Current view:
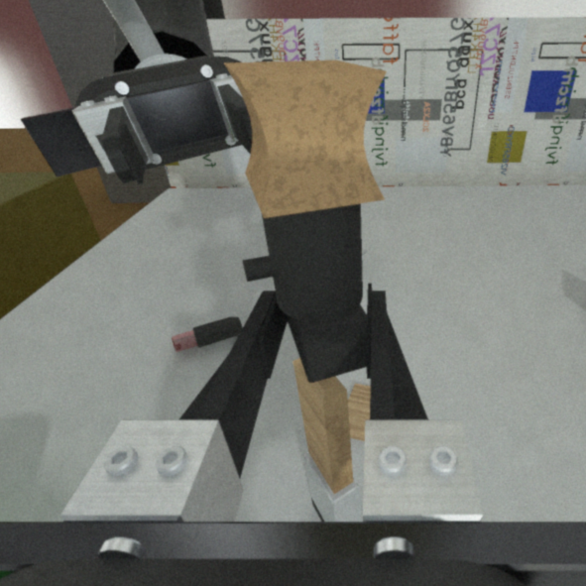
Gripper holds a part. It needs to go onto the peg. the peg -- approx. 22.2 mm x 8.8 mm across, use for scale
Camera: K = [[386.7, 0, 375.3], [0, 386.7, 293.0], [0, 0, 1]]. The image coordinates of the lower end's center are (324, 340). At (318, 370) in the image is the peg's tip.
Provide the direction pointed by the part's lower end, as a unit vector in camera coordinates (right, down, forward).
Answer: [0.00, 0.82, 0.57]
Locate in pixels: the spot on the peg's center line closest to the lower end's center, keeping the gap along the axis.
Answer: (313, 328)
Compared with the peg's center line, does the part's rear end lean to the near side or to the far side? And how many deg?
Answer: 0°
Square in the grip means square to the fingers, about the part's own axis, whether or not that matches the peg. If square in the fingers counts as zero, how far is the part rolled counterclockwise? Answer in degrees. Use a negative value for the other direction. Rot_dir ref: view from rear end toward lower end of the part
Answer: 22
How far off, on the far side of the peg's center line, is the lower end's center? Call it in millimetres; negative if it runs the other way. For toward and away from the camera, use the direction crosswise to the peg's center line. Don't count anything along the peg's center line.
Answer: -6.2
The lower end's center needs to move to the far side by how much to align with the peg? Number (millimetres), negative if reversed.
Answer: 6.2
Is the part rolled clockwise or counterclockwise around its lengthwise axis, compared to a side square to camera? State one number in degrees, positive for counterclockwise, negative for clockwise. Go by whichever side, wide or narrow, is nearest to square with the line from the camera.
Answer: 12
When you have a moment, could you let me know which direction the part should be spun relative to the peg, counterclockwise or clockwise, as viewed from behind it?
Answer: Counterclockwise
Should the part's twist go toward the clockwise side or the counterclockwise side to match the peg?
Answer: counterclockwise
